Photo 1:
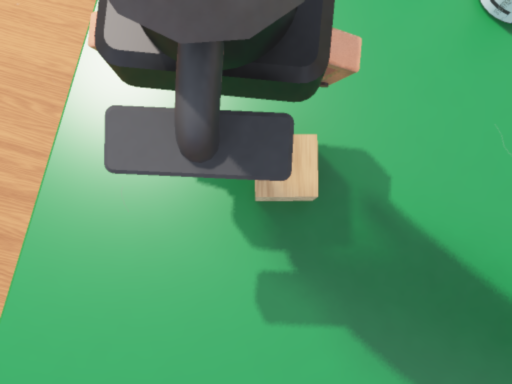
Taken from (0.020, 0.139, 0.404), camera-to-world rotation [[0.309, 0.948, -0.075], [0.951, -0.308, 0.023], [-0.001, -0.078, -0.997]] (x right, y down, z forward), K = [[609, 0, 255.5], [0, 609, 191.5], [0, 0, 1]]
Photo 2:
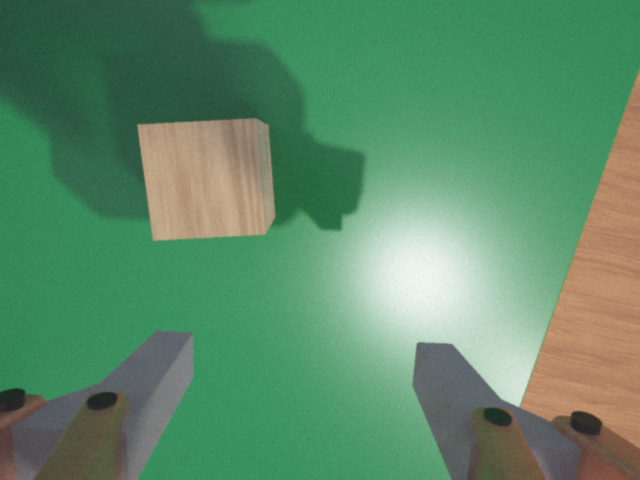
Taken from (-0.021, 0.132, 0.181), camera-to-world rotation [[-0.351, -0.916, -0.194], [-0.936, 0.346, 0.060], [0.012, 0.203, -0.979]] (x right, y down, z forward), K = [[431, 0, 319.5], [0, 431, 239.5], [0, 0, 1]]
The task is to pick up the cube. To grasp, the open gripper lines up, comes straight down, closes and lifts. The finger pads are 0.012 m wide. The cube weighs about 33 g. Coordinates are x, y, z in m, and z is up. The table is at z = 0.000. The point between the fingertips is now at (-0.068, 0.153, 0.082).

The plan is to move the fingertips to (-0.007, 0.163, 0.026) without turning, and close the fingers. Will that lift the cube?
Yes

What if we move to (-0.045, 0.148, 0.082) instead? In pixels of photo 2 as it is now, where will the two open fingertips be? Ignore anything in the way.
(171, 267) and (402, 277)

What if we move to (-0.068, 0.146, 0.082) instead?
(218, 347) and (439, 357)
